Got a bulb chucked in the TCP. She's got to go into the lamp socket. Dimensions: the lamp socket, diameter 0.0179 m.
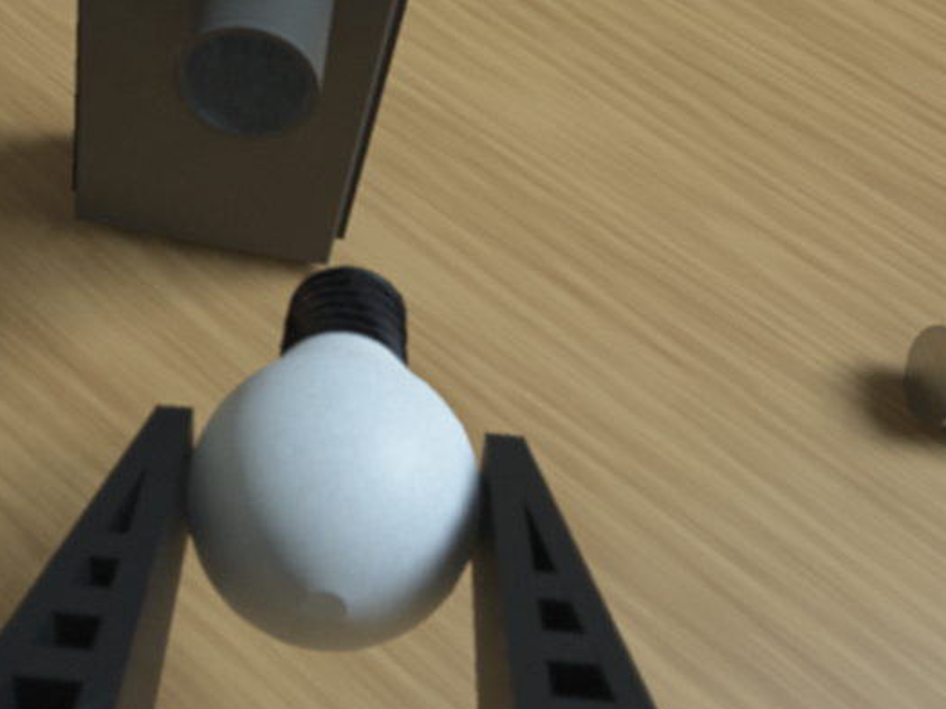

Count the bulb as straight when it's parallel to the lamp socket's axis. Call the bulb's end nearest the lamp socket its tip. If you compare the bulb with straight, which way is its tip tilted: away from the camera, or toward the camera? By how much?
Away from the camera, 17 degrees

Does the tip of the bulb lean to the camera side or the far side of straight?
It leans to the far side, by 17°.

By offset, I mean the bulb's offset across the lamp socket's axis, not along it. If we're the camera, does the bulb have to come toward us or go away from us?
toward us

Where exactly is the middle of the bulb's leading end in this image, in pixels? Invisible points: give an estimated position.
[346, 314]

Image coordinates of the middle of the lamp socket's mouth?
[245, 86]

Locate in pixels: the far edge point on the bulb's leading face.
[338, 358]

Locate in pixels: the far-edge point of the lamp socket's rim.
[240, 133]

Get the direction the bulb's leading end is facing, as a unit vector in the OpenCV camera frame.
[0.10, -0.50, 0.86]

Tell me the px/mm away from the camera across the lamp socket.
5.5

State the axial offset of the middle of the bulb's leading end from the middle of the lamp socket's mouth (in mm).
20

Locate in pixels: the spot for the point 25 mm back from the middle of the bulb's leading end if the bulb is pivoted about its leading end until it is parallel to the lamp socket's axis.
[330, 469]

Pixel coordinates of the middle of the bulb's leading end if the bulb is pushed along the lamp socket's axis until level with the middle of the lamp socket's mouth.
[357, 210]
